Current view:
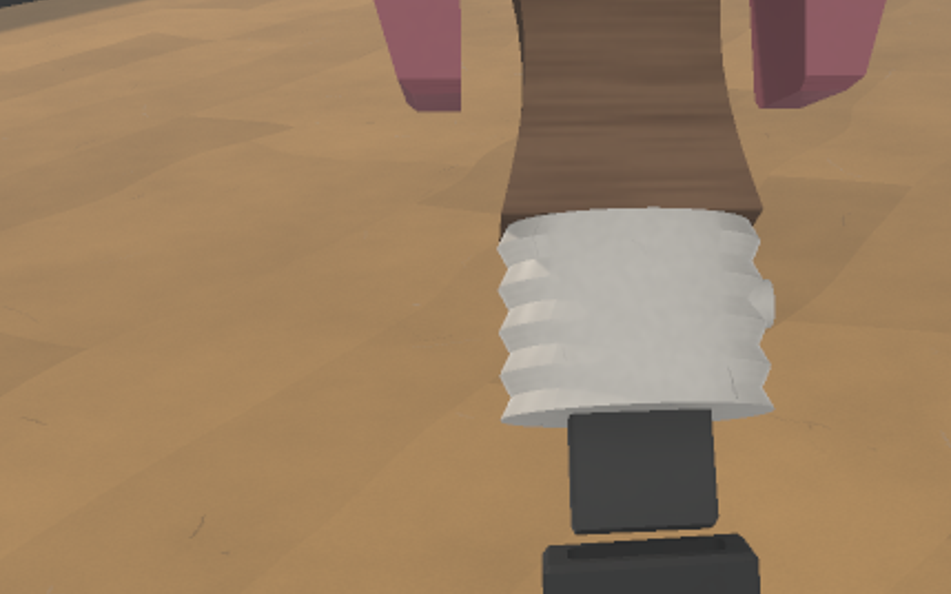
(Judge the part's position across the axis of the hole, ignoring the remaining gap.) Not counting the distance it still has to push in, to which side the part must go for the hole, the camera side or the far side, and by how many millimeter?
To the camera side, 1.4 mm.
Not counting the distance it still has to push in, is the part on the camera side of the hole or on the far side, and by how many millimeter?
On the far side, 1.4 mm.
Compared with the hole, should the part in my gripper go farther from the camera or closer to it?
It should go closer to the camera.
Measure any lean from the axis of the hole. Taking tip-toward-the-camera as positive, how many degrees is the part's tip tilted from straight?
16 degrees
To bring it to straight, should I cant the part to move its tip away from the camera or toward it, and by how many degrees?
Tip away from the camera, 16°
